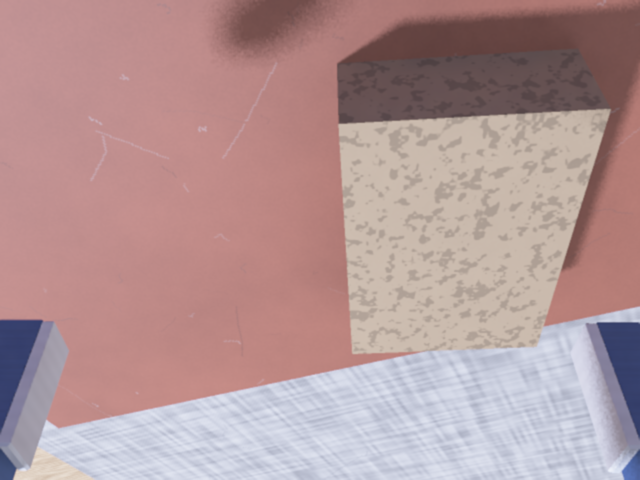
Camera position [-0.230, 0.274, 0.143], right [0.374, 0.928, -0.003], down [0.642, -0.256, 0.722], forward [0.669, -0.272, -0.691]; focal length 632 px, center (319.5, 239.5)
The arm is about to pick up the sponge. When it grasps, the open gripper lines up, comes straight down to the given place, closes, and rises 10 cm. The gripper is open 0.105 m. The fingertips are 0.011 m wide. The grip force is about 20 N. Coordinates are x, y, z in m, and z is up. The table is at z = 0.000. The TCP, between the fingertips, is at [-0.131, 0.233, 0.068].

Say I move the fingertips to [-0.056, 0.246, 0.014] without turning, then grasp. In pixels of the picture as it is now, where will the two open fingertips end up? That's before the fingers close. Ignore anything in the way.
[282, 313] and [594, 315]

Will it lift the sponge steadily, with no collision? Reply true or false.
true

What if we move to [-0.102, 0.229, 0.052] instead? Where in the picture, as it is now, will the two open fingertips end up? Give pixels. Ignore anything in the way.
[138, 348] and [551, 350]

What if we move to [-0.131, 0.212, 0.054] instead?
[1, 307] and [461, 309]
